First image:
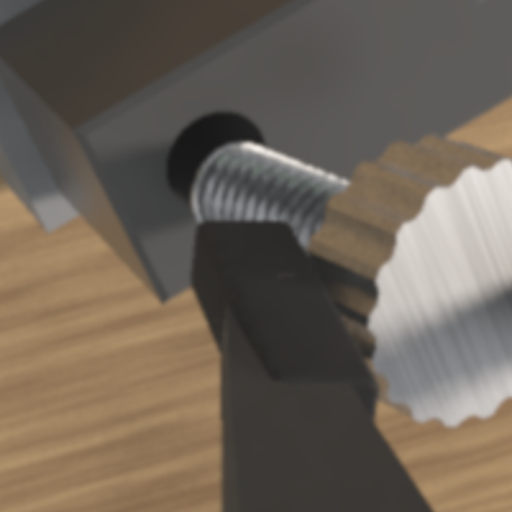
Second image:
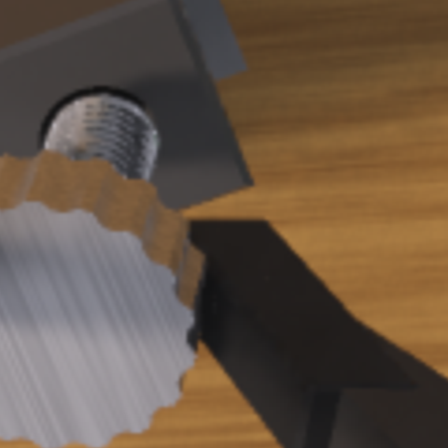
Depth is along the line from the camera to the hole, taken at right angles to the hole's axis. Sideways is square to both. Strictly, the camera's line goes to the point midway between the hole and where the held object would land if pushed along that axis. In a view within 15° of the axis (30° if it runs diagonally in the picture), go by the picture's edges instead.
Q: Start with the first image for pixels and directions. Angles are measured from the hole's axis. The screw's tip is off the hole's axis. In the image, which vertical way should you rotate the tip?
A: Up
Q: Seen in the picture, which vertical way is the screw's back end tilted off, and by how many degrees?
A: Up, 12°
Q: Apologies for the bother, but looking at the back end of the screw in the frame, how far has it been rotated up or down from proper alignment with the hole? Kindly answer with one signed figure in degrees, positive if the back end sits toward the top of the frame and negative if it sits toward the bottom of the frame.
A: +12°
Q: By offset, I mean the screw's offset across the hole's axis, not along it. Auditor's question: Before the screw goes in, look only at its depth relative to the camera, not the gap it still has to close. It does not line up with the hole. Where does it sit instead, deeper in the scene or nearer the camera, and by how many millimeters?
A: Deeper in the scene, 1.0 mm
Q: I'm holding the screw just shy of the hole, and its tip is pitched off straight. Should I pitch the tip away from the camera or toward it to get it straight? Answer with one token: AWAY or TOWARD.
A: AWAY
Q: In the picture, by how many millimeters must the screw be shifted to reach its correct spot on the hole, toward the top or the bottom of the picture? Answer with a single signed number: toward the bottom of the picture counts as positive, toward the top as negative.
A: -1.2 mm
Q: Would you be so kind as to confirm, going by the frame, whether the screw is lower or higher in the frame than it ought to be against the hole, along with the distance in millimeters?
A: Lower, 1.2 mm
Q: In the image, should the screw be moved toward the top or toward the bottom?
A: Top
